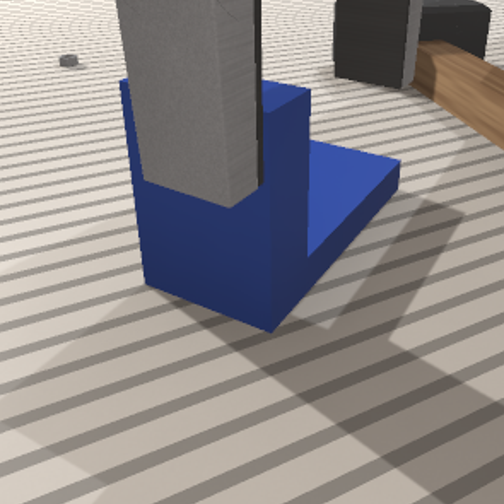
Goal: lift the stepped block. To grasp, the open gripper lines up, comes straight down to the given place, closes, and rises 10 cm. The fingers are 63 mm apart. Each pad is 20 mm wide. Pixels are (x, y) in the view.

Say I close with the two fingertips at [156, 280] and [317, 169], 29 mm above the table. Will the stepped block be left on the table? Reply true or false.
false
